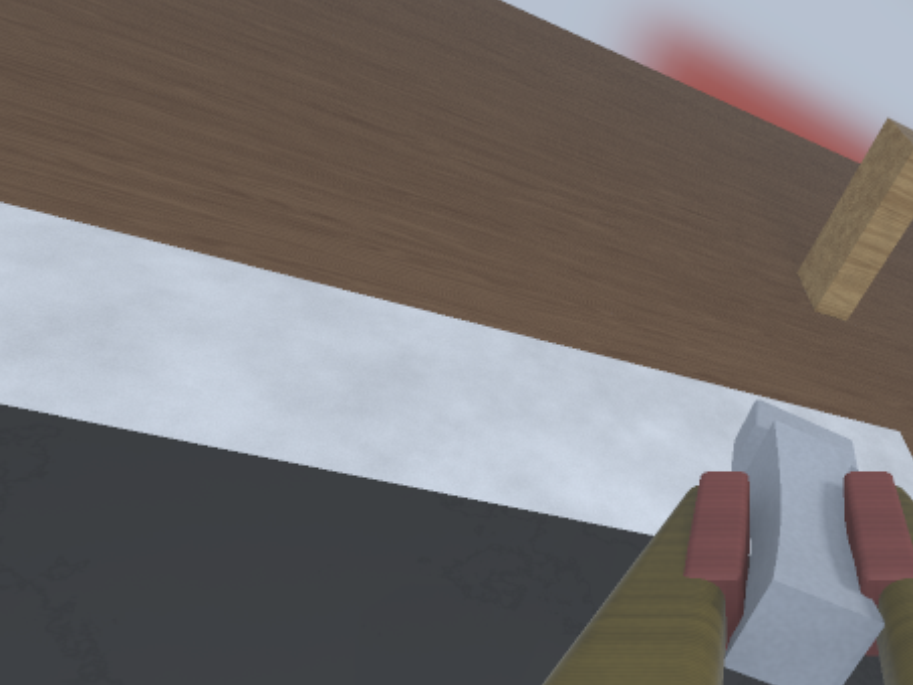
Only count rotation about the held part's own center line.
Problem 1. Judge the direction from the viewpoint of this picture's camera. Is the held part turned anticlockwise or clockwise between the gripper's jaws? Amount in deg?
26° clockwise
